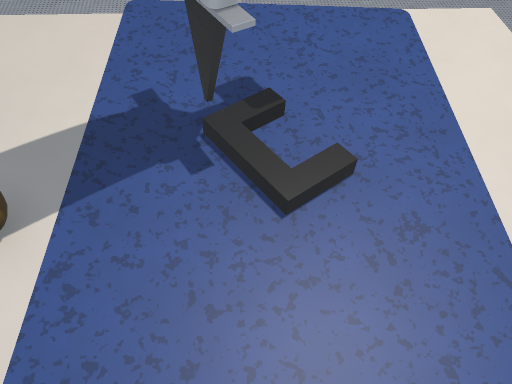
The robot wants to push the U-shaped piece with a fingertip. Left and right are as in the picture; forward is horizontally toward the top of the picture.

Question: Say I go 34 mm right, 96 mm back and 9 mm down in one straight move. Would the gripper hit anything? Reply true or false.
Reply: true
